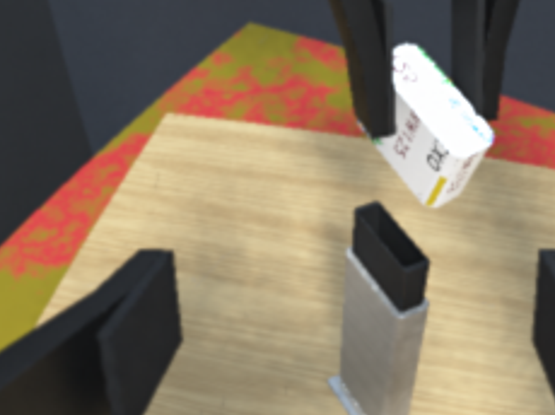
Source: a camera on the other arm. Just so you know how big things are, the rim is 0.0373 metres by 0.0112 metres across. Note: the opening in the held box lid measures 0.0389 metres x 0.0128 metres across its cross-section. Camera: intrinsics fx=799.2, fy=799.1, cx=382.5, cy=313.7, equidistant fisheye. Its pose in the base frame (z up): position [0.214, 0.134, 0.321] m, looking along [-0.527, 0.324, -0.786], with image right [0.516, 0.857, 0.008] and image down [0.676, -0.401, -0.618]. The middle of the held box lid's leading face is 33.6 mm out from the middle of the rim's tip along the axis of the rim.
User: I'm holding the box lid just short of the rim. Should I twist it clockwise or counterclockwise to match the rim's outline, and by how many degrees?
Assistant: Clockwise, 9 degrees.

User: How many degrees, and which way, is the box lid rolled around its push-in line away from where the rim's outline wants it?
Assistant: 9° counterclockwise.

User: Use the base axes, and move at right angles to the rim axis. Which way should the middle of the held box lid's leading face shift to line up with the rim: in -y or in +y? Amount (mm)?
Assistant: 5.7 mm -y

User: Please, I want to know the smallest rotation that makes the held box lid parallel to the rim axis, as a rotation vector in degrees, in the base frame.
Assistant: [-1, -20, 1]

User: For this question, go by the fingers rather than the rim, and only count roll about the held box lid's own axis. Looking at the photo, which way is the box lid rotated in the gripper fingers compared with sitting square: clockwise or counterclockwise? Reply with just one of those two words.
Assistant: counterclockwise

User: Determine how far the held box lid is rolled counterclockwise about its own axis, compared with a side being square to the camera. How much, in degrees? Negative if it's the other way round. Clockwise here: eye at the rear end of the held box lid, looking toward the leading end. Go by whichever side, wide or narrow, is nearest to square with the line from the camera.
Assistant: -31

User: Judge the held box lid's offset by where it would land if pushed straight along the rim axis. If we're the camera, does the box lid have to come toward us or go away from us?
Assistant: toward us

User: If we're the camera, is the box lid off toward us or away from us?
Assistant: away from us

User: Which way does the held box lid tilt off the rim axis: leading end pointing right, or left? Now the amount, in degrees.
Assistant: 11 deg left

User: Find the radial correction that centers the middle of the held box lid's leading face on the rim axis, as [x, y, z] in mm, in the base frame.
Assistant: [2.9, -5.7, 0.4]

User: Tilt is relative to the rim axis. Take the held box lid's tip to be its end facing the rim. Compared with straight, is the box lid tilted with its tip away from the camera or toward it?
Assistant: It's tilted with its tip away from the camera.

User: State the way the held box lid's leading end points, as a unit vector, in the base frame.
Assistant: [-0.34, -0.05, -0.94]
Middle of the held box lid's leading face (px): (409, 153)
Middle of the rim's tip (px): (391, 234)
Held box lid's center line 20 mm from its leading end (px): (424, 119)
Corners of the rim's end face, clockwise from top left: (352, 208), (378, 199), (432, 262), (405, 273)
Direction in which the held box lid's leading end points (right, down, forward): [-0.23, 0.38, 0.90]
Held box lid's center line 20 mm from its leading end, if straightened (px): (414, 105)
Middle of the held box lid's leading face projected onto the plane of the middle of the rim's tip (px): (400, 225)
